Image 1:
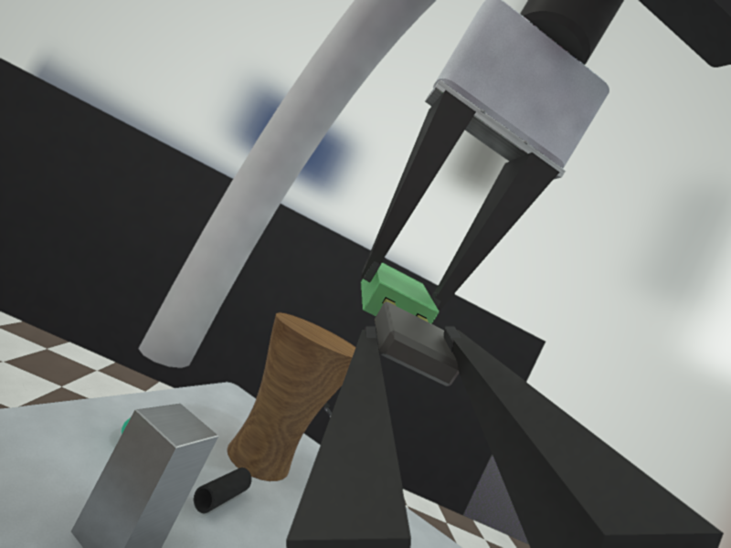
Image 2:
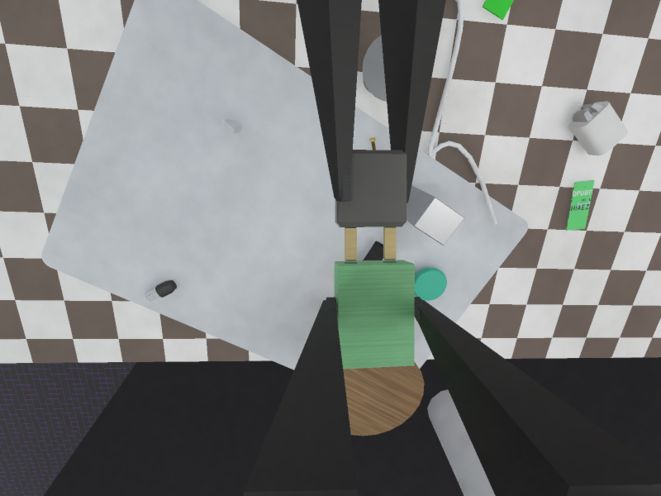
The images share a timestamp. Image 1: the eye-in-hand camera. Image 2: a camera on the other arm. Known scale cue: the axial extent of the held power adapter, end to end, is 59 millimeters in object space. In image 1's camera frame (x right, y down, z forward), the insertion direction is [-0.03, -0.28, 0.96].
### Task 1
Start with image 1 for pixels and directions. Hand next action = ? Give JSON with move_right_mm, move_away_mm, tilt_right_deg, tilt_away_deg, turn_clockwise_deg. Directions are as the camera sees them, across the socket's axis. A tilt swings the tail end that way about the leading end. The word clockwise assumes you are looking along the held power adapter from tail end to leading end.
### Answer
{"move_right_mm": 0.1, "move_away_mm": -0.1, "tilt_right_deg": 0, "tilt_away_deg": 0, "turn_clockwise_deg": 0}
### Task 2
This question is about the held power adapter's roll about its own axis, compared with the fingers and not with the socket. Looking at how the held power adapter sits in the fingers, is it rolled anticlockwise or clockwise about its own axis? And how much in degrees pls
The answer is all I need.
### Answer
27.7° clockwise
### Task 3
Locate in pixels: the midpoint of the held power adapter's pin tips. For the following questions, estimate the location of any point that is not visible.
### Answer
(404, 311)
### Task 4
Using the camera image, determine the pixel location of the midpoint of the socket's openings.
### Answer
(404, 310)
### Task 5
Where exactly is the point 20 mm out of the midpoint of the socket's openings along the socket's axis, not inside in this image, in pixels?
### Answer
(409, 324)
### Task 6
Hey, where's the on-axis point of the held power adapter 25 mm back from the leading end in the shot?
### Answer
(410, 329)
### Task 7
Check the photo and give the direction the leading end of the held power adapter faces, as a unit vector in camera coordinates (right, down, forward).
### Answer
[-0.03, -0.28, 0.96]
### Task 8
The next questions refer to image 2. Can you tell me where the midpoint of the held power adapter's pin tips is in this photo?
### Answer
(370, 260)
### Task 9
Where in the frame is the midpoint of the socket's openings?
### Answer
(370, 262)
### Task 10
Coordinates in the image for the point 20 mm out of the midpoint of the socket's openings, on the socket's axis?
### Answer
(370, 226)
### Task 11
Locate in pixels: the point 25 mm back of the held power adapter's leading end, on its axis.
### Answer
(370, 214)
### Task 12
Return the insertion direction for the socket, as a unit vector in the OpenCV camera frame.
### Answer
[0.01, 1.00, 0.06]
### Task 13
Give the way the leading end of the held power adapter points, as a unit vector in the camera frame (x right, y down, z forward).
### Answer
[0.01, 1.00, 0.06]
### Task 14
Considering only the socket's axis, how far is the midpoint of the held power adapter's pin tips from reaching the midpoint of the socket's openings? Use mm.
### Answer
1 mm
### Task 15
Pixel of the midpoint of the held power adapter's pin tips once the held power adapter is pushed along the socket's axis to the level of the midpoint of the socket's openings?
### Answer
(370, 262)
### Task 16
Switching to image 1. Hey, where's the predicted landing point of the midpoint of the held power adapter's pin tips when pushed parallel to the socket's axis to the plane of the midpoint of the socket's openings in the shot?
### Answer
(404, 310)
